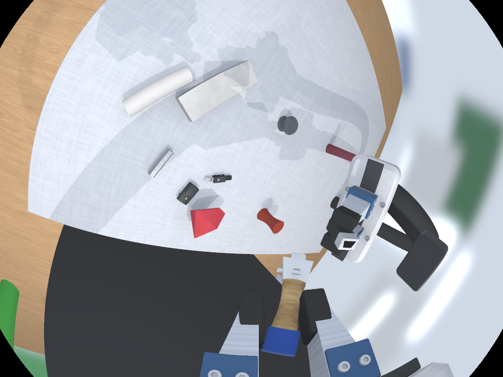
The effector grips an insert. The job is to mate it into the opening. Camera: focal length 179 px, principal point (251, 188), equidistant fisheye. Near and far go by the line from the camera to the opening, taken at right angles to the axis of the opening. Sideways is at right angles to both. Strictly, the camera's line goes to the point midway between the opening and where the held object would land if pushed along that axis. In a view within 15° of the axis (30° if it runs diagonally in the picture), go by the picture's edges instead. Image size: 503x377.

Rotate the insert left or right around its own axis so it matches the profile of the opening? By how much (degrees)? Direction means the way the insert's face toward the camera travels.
Can't tell exactly from this view: probably between 6.0° right and 33.0° right. A closer look or another angle would help.
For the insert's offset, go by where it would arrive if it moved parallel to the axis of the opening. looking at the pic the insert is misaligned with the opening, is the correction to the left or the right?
to the right
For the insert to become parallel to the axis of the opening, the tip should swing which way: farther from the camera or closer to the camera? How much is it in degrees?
farther, 0.7°
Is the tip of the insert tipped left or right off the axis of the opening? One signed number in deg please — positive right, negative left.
18.8
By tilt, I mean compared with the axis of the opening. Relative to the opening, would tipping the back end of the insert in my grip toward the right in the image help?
Yes
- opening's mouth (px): (348, 244)
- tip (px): (298, 254)
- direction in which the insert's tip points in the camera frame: [0.29, -0.50, 0.81]
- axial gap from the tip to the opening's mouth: 1.8 mm
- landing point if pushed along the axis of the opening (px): (298, 252)
